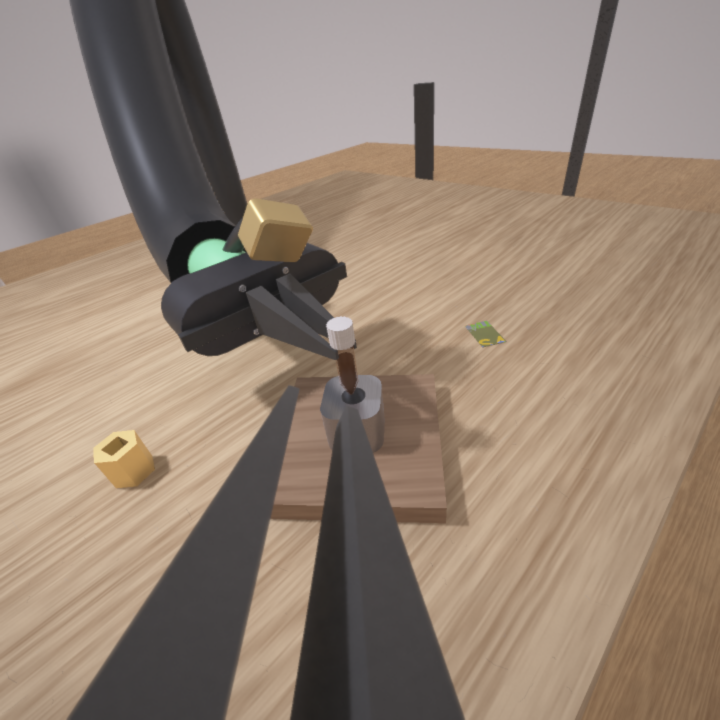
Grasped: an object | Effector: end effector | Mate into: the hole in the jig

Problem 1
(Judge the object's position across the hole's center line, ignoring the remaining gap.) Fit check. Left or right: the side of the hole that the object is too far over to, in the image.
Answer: Left
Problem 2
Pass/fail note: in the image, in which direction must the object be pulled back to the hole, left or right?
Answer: Right
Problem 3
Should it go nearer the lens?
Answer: Yes
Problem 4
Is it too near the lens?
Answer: No
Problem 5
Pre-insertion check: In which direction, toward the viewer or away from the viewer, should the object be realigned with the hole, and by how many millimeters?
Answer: Toward the viewer, 2 mm
